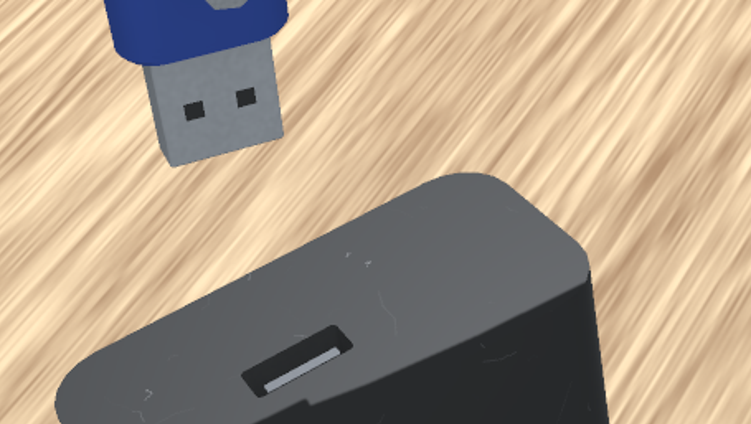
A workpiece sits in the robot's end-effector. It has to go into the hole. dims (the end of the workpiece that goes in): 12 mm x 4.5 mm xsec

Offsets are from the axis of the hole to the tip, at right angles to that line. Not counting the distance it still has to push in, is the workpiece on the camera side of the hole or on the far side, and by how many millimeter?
On the far side, 2.3 mm.

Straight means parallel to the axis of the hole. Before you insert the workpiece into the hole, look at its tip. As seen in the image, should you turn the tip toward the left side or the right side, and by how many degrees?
The right side, 7.9 degrees

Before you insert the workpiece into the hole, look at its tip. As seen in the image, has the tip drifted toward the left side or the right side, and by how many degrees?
The left side, 7.9 degrees

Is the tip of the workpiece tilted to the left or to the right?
The tip is tilted to the left.

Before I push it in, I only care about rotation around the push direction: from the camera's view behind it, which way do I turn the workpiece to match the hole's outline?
Counterclockwise

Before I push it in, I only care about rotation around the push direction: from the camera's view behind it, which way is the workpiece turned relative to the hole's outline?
Clockwise

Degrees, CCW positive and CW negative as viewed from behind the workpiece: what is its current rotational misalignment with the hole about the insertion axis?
-6.5°
